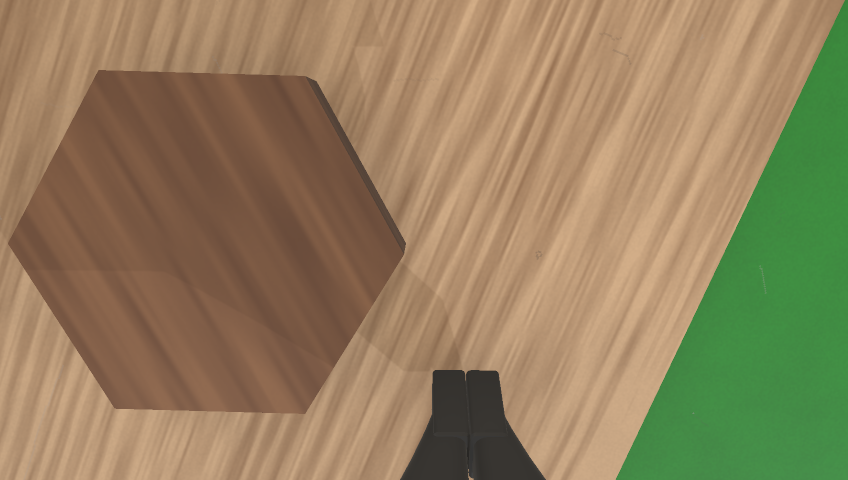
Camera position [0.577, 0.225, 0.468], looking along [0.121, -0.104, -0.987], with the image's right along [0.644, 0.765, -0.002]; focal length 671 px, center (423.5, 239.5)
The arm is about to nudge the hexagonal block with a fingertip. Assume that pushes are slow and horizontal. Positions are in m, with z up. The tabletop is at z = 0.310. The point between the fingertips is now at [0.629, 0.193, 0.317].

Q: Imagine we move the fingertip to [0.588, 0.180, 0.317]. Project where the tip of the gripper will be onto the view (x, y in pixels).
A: [306, 295]

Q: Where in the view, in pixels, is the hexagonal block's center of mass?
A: [216, 243]

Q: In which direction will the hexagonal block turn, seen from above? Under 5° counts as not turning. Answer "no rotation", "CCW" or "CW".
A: no rotation

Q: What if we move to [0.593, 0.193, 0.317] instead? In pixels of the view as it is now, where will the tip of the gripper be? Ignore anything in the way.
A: [364, 276]
